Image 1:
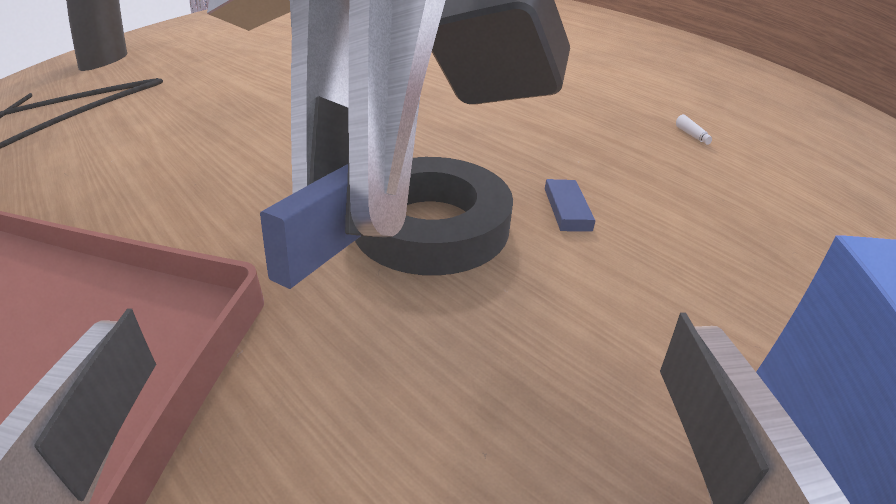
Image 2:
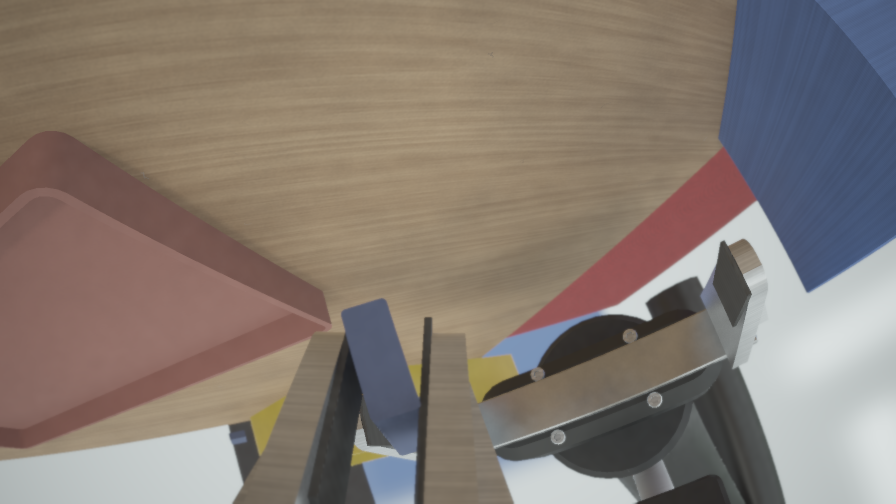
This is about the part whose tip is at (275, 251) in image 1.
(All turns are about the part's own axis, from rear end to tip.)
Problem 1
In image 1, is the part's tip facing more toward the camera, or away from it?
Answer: Toward
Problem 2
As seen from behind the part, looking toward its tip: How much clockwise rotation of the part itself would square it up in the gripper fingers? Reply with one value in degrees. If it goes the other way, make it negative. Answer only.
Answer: +19
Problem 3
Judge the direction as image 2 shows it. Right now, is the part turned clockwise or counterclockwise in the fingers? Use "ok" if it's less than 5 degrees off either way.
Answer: Counterclockwise
